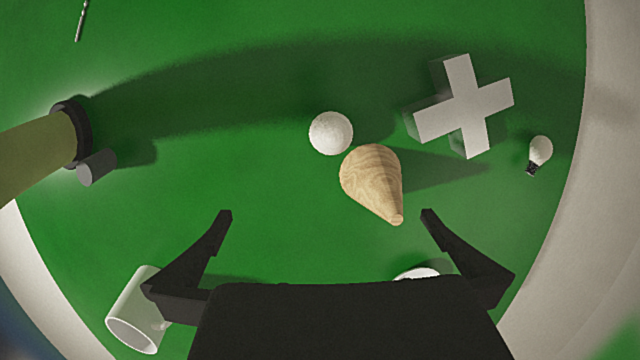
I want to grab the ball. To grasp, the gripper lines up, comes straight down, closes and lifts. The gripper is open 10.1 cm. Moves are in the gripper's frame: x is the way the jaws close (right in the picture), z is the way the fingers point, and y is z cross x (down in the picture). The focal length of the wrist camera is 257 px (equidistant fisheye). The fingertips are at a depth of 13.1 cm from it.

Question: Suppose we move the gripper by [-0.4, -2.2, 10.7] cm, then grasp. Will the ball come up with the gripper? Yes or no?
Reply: Yes
